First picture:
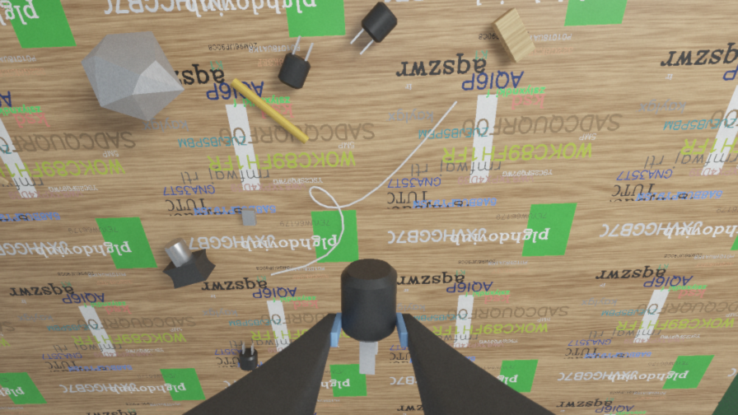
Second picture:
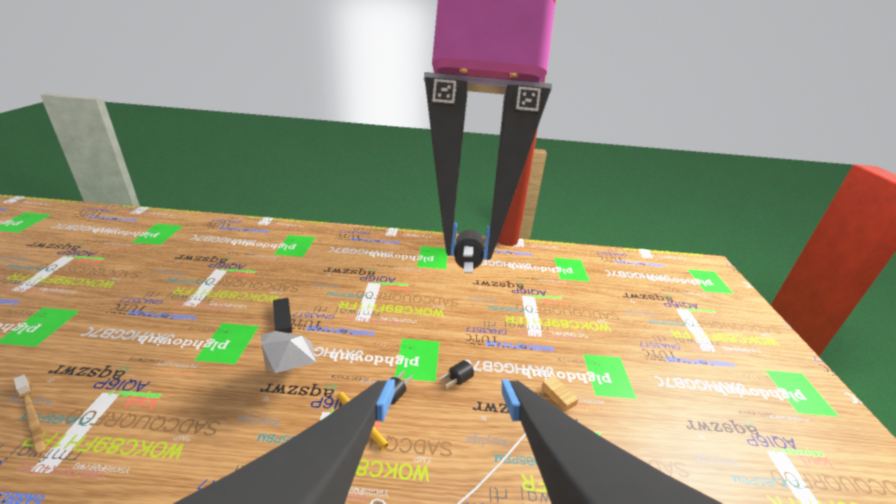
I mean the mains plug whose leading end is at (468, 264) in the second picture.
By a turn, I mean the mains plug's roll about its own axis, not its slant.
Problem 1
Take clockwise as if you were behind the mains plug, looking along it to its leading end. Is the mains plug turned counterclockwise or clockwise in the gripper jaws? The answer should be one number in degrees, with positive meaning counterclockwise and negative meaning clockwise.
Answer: -6
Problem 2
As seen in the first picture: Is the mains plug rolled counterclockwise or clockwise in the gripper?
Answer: clockwise
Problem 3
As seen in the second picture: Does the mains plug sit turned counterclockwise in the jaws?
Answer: yes
